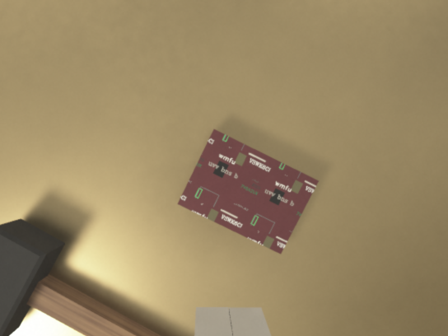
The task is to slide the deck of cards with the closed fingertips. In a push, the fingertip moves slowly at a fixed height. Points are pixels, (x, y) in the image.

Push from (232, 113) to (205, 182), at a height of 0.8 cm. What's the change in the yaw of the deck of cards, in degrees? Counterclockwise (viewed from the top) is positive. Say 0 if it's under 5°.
44
